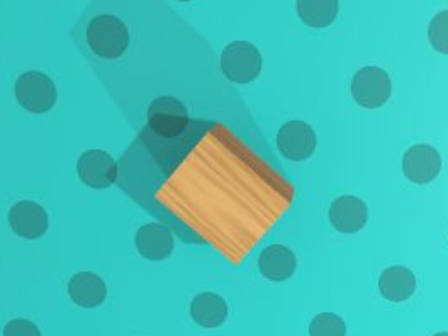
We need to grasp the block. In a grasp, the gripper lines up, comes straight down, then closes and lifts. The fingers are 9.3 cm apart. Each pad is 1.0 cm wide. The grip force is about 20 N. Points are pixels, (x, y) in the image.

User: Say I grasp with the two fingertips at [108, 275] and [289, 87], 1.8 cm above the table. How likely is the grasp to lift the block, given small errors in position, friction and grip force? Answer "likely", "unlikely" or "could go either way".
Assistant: likely
